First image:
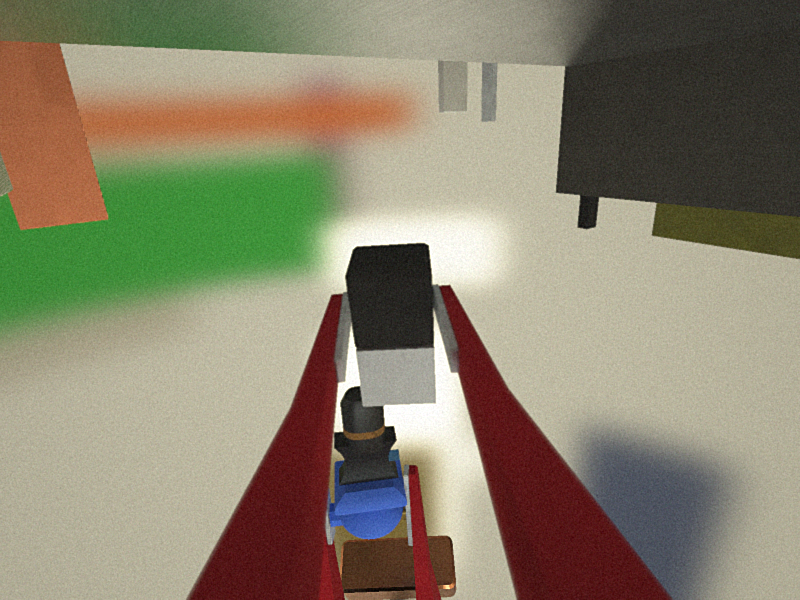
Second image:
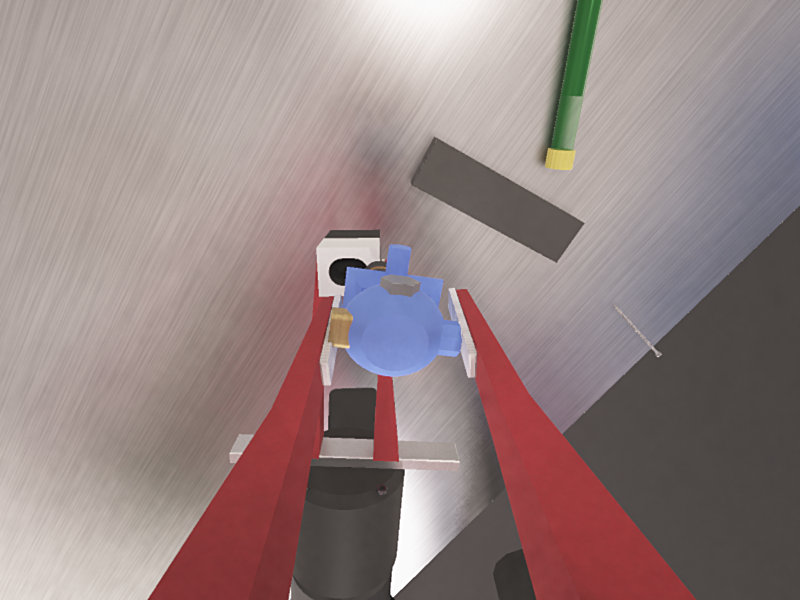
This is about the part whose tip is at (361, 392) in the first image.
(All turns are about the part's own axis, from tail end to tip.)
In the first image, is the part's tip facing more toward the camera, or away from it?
Toward
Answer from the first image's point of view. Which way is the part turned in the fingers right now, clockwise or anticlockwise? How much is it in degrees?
Anticlockwise, 11 degrees
